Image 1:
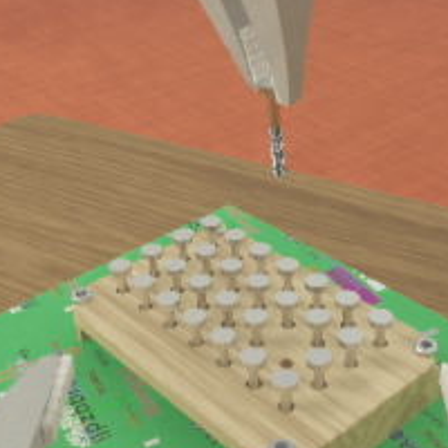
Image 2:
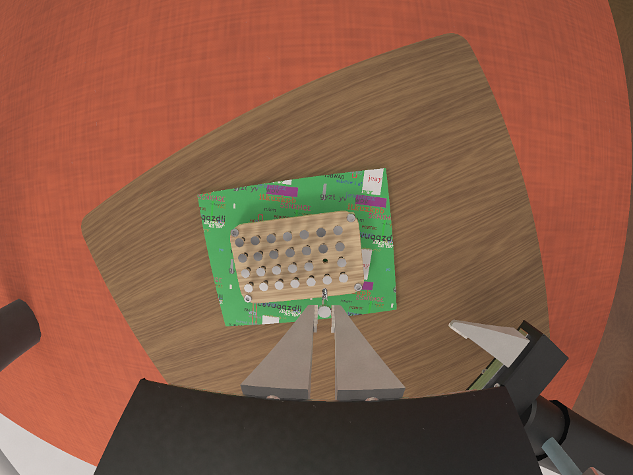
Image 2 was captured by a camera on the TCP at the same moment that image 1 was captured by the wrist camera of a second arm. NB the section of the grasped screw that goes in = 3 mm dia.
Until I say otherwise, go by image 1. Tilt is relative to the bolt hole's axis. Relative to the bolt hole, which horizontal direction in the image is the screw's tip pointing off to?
Right
